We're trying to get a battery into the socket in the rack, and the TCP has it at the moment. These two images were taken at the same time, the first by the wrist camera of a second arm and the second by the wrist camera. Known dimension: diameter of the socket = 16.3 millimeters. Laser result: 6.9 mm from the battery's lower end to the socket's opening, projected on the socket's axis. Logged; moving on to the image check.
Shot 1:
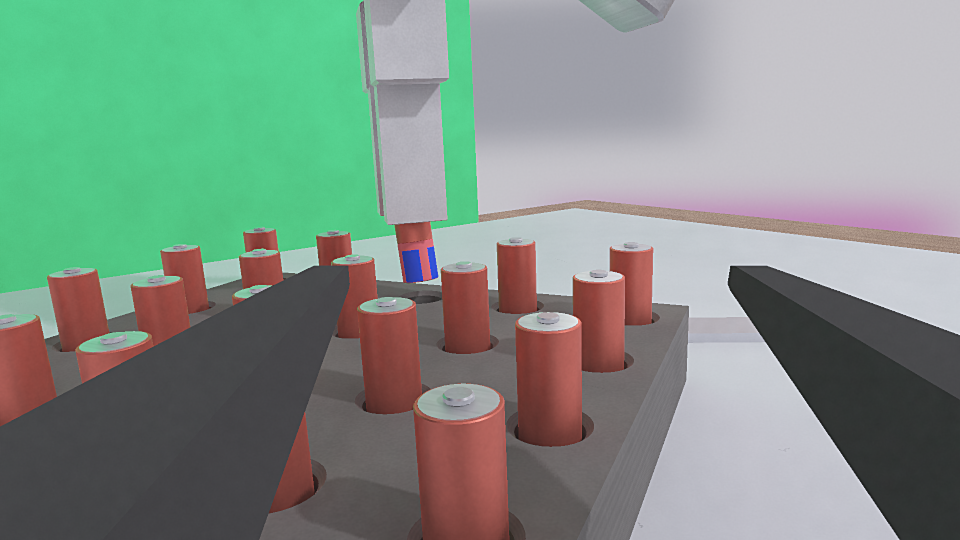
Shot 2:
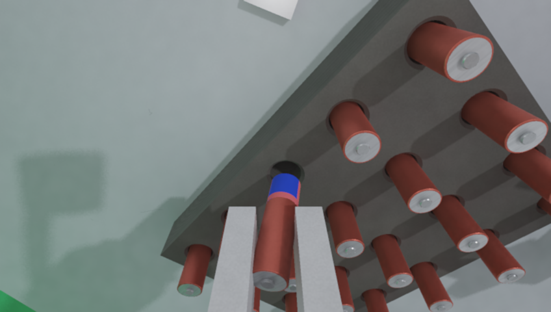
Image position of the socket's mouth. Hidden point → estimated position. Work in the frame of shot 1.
[421, 297]

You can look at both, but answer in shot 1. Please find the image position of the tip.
[421, 280]

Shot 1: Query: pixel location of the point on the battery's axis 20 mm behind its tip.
[413, 231]

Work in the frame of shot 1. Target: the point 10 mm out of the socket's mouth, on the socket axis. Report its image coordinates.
[420, 272]

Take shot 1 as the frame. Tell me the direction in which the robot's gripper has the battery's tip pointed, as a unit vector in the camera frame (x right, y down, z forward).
[0.14, 0.99, 0.09]

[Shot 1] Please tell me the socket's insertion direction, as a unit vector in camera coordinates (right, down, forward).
[0.04, 0.97, 0.23]

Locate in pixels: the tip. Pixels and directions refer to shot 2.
[286, 184]

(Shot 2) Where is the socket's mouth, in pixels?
[285, 175]

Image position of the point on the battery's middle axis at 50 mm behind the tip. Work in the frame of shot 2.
[268, 282]

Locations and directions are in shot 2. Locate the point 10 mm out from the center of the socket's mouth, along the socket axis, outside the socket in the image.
[286, 188]

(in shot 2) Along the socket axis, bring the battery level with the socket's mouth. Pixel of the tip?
[285, 175]

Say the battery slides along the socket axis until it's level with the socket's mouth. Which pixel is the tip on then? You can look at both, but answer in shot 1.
[422, 296]

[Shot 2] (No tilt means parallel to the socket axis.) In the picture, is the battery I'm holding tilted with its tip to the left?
No

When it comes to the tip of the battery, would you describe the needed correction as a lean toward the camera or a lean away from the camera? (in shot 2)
Away

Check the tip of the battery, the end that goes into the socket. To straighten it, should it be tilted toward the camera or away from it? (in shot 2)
Away from it

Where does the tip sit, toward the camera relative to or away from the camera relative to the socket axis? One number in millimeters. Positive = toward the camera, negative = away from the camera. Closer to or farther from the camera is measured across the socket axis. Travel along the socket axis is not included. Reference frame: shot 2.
0.2
